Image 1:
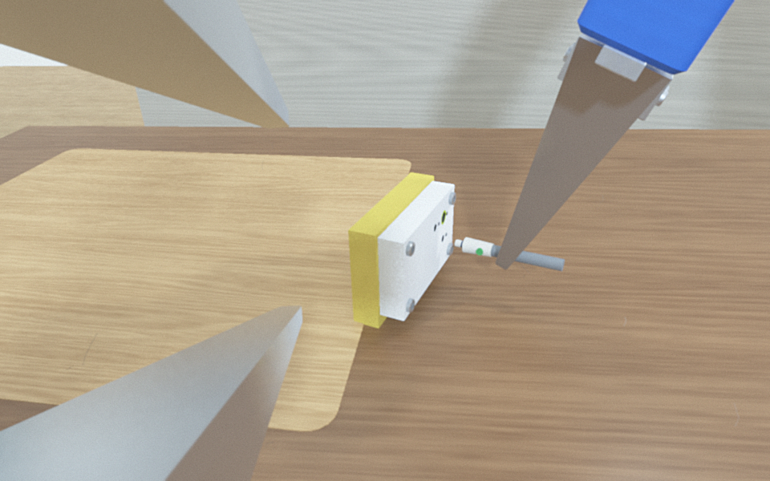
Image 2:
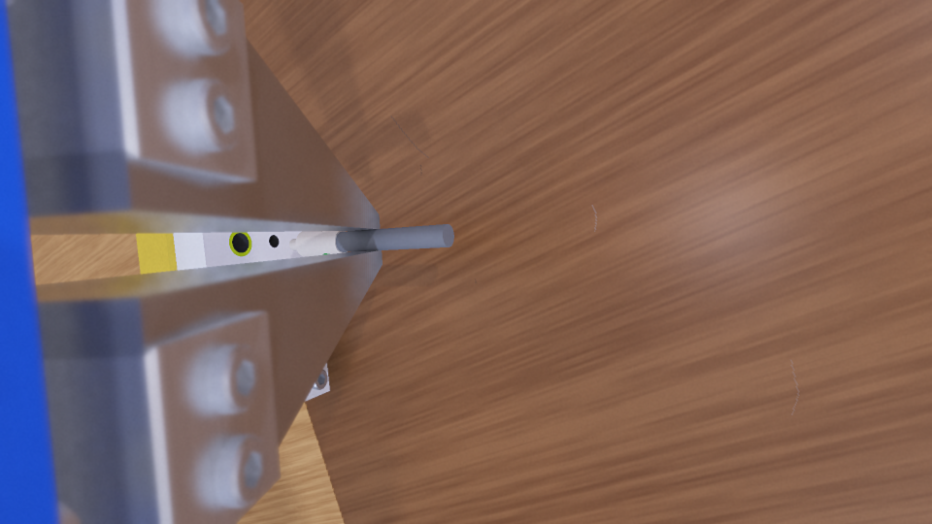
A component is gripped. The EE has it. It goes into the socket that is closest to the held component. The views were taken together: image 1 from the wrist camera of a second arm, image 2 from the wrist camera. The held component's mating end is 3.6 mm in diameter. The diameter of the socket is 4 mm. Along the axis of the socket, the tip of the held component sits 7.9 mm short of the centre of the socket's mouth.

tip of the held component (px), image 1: x=456, y=242
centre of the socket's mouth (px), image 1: x=442, y=238
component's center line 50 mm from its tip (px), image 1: x=554, y=263
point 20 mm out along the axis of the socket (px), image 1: x=479, y=245
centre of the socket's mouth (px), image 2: x=274, y=241
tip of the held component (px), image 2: x=293, y=244
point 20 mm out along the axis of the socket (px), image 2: x=323, y=235
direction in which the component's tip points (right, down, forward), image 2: [-0.89, 0.03, 0.46]
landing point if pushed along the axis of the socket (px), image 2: x=274, y=246
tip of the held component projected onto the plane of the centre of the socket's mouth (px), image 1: x=441, y=240
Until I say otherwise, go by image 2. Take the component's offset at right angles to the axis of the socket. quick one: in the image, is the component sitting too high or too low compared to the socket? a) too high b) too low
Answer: b
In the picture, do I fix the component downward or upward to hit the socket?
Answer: Fix it upward in the picture.
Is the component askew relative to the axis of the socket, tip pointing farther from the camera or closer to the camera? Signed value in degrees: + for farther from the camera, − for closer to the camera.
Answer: 0.9
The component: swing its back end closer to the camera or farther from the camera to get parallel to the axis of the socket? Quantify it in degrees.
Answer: farther, 0.9°
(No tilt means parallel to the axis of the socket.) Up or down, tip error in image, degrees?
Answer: Up 2.5°
